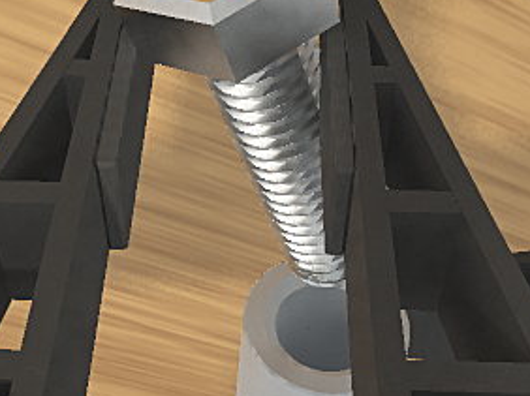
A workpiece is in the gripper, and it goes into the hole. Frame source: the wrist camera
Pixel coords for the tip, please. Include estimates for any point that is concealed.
(332,248)
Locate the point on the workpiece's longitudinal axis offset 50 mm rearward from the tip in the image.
(251,33)
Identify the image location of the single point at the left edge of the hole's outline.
(276,308)
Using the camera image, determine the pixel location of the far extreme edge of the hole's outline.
(333,278)
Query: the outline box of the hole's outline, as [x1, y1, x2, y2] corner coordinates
[276, 277, 377, 364]
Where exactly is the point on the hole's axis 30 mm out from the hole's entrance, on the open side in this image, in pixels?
(348,196)
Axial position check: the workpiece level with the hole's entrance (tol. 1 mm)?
no
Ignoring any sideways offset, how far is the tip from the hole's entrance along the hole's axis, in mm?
11.1 mm
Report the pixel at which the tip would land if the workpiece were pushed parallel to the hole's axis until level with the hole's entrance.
(325,290)
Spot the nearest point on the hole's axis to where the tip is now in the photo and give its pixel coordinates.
(333,277)
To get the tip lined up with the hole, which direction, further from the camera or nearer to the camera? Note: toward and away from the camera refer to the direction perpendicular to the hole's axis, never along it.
nearer
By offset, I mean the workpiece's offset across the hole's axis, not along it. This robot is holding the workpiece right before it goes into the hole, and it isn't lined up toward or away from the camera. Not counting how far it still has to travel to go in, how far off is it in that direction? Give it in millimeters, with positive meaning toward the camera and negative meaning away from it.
-5.7 mm
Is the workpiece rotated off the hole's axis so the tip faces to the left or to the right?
right
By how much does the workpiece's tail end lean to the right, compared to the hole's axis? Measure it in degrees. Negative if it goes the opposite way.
-17.4
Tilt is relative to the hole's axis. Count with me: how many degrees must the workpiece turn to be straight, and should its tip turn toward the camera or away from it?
8.8 degrees, toward the camera.
